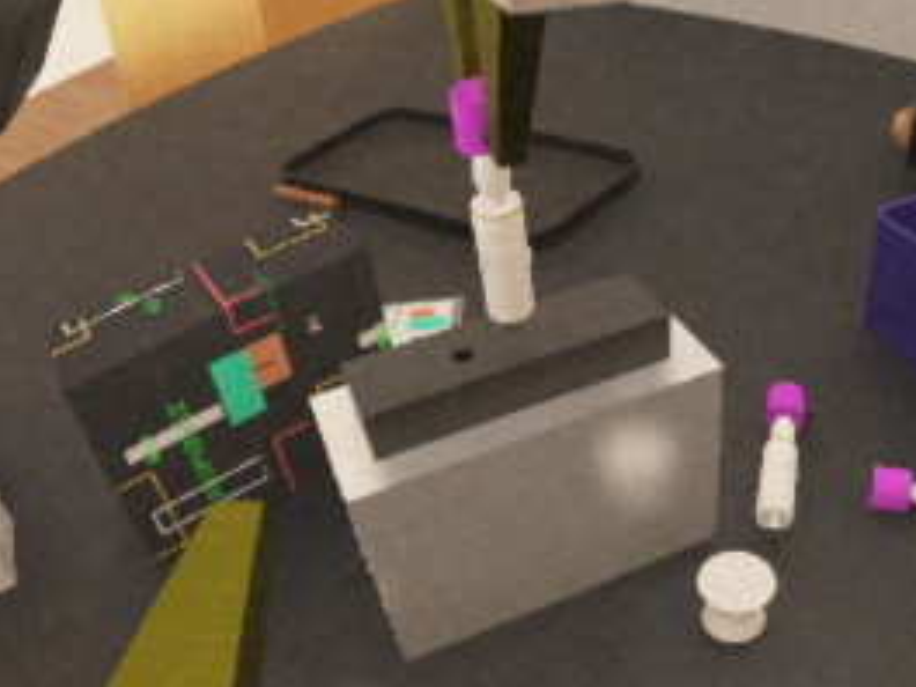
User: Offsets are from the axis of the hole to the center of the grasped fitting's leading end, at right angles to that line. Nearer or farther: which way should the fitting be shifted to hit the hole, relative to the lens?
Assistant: Nearer
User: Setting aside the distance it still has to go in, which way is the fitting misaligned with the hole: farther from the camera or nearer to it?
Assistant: Farther
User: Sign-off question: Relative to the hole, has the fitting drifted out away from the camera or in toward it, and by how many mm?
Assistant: Out away from the camera, 2 mm
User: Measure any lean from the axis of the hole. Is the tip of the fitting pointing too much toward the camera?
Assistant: No
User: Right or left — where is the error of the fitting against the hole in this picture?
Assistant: Right
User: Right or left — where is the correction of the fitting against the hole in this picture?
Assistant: Left
